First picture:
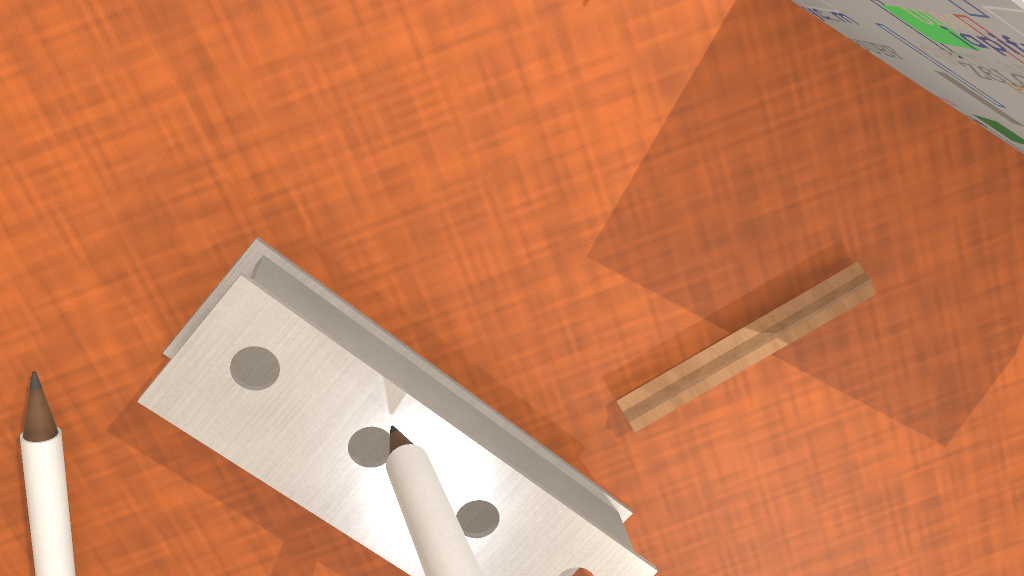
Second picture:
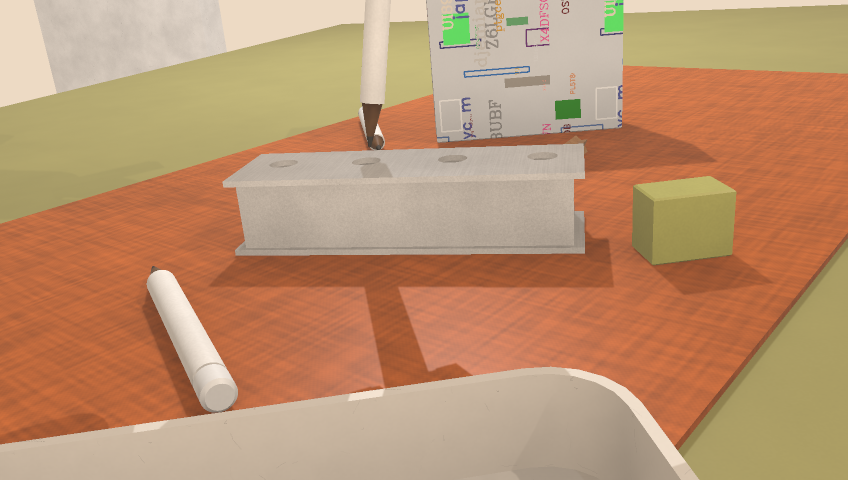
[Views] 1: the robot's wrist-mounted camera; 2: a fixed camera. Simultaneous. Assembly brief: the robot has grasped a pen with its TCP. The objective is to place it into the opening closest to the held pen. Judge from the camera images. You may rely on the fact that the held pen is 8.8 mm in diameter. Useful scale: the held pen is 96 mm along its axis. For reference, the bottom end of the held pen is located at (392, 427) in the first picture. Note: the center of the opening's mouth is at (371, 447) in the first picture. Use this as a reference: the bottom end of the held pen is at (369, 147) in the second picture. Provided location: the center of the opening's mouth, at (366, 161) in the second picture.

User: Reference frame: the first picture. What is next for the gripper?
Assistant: Tilt the pen's rear end 10.4° left, pivoting on its leading end. Move the pen 5 mm left and 6 mm to the far side. Then guide it straight in.
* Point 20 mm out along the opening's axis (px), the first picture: (370, 496)
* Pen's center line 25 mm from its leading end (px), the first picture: (416, 486)
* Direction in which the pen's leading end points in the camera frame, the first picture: [-0.30, -0.33, 0.90]
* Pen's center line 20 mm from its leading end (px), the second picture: (372, 91)
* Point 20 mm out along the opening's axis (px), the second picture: (360, 105)
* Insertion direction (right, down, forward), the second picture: [0.08, 0.93, 0.36]
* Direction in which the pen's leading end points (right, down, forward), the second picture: [-0.08, 0.96, 0.27]
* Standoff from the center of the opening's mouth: 3 mm
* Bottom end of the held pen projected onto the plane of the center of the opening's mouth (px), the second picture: (370, 155)
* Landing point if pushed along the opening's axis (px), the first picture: (392, 420)
